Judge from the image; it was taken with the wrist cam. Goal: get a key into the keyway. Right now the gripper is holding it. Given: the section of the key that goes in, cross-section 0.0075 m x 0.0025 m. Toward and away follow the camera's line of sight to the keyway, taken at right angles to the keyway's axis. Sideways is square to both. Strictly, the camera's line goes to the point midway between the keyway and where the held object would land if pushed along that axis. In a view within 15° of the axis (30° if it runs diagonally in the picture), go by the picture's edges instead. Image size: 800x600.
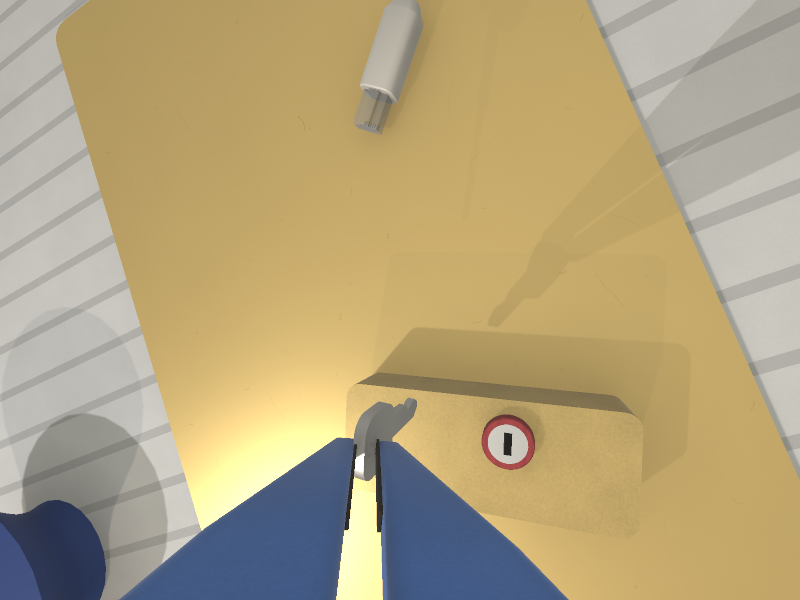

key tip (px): (413, 403)
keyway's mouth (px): (507, 444)
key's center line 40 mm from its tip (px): (360, 452)
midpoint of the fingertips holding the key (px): (366, 445)
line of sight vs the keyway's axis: 20°
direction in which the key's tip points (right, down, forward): [0.39, -0.10, 0.91]
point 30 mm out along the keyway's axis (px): (503, 482)
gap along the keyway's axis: 3 mm
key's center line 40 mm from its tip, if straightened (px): (375, 441)
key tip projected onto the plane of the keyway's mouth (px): (416, 401)
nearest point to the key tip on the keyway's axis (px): (507, 447)
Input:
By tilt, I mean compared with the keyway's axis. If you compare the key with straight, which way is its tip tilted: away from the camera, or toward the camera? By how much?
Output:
Toward the camera, 7 degrees
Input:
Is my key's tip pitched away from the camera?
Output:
No.
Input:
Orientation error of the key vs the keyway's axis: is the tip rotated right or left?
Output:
right
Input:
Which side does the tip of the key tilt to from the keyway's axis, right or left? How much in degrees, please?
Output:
right, 4°
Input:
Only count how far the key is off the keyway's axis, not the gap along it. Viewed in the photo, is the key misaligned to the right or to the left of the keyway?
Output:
Left
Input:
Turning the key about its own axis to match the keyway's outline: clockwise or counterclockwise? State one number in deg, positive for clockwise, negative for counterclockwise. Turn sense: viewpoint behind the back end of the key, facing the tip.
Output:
-4
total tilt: 8°
